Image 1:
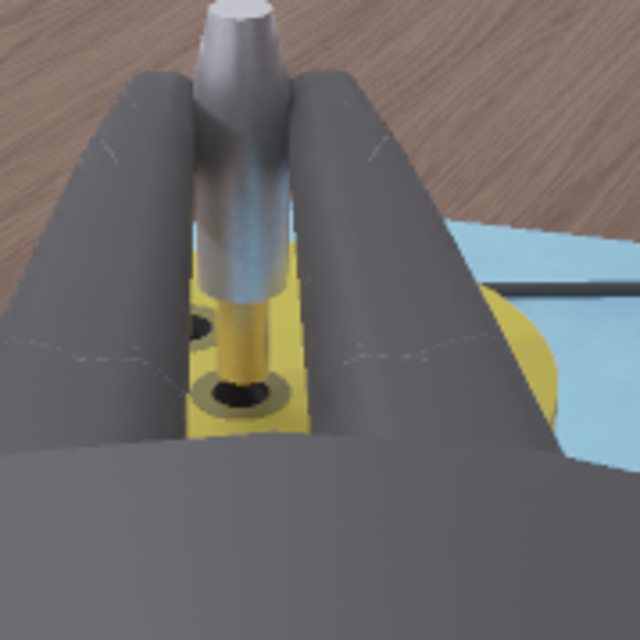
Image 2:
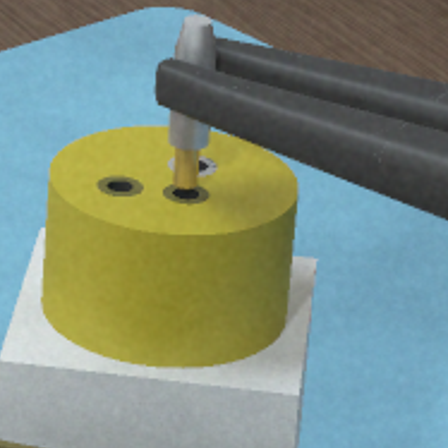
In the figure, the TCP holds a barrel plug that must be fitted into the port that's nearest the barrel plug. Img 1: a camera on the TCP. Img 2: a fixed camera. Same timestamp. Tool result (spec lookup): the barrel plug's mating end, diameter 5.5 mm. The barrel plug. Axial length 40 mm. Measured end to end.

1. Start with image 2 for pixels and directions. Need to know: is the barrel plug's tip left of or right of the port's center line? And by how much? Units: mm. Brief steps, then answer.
Lower end at [184, 186], port at [186, 193]
Gap along the axis ≈ 1.5 mm
Pushed straight in, it lands at [184, 192]
Its miss has a component of 2.1 px left
Scale that way ≈ 4.54 px/mm
Offset = 2.1 / 4.54 = 0.5 mm
=> left, 0.5 mm
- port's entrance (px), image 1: [240, 392]
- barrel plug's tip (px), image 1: [243, 376]
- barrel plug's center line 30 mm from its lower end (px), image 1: [241, 104]
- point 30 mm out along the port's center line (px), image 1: [238, 121]
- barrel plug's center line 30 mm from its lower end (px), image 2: [194, 61]
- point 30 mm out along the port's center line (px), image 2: [196, 69]
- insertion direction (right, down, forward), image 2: [-0.06, 0.93, 0.37]
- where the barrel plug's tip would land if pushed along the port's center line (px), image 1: [243, 389]
